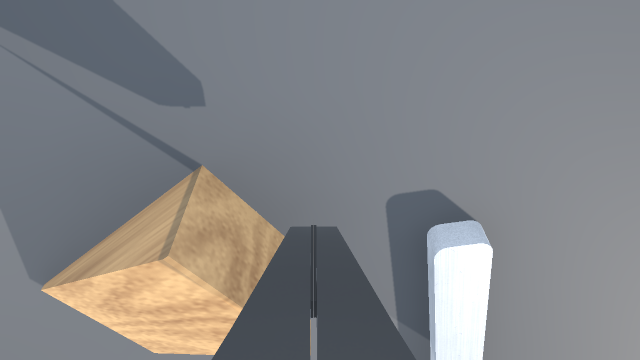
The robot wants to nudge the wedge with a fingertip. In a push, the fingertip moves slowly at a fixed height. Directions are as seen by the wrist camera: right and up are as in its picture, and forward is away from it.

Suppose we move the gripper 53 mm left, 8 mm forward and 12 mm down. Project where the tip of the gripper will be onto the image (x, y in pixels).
[142, 269]

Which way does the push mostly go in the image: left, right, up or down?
left

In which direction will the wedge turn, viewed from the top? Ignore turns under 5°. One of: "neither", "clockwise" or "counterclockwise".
counterclockwise

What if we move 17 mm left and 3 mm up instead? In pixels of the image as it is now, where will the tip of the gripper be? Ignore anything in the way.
[256, 224]

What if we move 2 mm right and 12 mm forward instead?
[319, 228]

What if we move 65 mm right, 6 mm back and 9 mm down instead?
[547, 268]

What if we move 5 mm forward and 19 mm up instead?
[313, 168]

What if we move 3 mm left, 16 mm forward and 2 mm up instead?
[306, 221]

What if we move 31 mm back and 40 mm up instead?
[311, 68]
